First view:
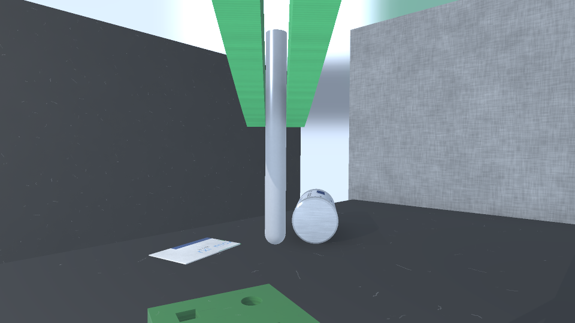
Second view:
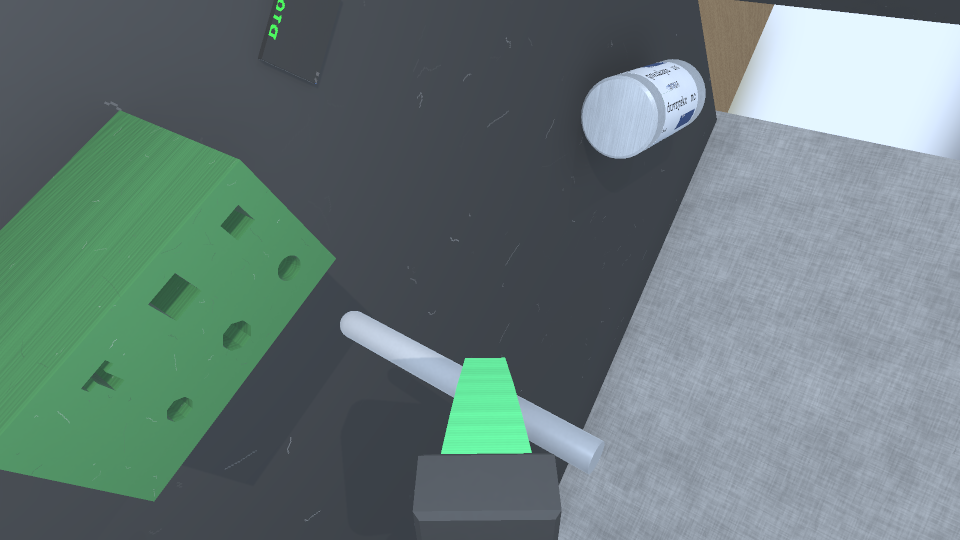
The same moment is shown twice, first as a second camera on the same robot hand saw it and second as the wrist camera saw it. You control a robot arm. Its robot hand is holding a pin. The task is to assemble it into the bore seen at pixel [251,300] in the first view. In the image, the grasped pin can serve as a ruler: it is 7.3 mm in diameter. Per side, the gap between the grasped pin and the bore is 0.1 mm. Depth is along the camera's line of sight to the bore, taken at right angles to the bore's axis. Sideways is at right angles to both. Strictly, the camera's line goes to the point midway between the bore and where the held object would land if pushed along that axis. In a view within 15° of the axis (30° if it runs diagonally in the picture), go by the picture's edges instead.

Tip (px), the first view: [275, 243]
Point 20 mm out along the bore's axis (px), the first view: [251, 244]
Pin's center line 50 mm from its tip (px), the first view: [276, 100]
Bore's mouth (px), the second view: [289, 268]
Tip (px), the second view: [344, 319]
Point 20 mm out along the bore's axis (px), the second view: [339, 294]
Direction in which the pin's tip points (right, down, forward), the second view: [-0.81, -0.34, 0.48]
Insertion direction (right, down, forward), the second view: [-0.80, -0.34, 0.48]
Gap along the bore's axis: 20.3 mm
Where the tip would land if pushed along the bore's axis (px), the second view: [295, 291]
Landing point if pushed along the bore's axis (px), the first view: [274, 300]
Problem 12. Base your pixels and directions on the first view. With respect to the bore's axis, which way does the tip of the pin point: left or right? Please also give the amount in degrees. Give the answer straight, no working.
0 deg
